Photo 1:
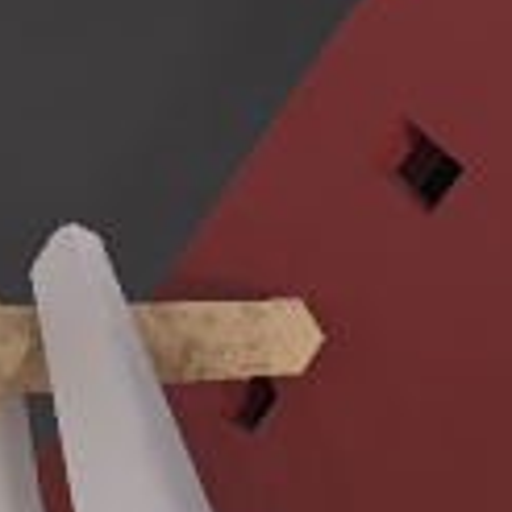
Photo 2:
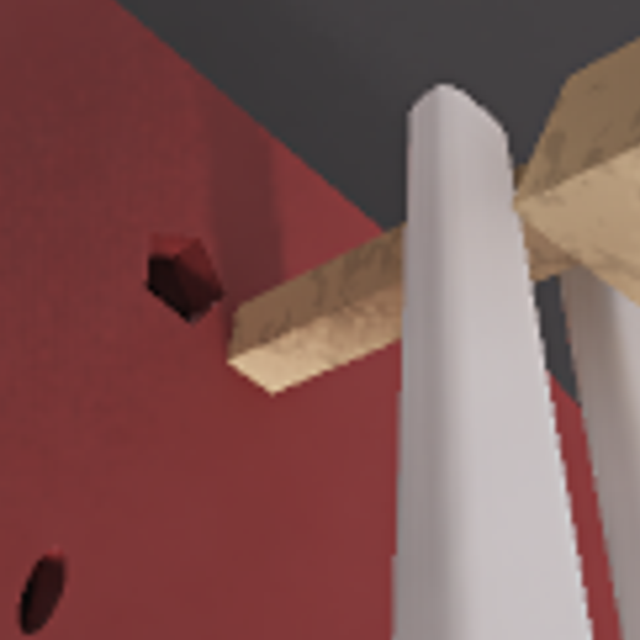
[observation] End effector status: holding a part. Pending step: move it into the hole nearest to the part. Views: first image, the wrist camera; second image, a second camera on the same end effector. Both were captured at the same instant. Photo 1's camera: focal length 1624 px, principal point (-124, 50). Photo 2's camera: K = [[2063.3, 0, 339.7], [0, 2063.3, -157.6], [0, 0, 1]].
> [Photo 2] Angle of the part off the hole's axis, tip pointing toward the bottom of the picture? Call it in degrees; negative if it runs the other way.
-2

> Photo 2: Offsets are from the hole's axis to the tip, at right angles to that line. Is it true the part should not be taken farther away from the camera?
Yes

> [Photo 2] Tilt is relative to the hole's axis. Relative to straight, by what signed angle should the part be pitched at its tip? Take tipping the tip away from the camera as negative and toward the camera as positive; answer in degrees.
+15°

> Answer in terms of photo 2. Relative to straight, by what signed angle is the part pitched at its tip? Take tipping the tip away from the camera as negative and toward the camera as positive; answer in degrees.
-15°

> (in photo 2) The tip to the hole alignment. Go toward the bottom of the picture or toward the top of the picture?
Up
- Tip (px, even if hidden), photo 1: (293, 335)
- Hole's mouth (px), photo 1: (246, 393)
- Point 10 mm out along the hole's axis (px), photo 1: (178, 375)
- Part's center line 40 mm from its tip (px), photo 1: (28, 347)
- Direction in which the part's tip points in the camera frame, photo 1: [0.74, 0.09, 0.66]
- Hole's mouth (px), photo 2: (183, 275)
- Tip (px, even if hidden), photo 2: (263, 346)
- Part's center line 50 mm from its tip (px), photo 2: (623, 181)
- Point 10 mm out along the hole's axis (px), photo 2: (258, 227)
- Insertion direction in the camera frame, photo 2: [-0.64, 0.51, 0.58]
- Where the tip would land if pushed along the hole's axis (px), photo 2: (256, 350)
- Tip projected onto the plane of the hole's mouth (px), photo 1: (299, 337)
